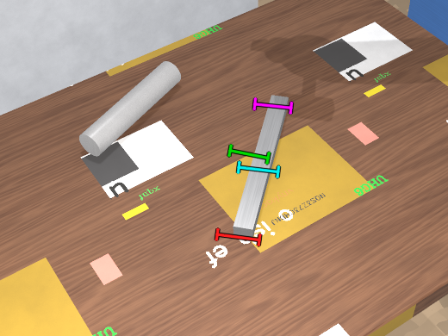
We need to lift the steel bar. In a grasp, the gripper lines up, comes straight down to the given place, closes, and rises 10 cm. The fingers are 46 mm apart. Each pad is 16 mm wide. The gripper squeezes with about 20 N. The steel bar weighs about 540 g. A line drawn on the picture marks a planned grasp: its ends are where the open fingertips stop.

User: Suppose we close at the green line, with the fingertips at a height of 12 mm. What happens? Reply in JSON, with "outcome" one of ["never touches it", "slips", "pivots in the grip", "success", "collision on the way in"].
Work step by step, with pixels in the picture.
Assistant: Open fingertips: (230, 150) and (267, 158)
Way in: a finger hits the steel bar at (270, 152).
Answer: {"outcome": "collision on the way in"}
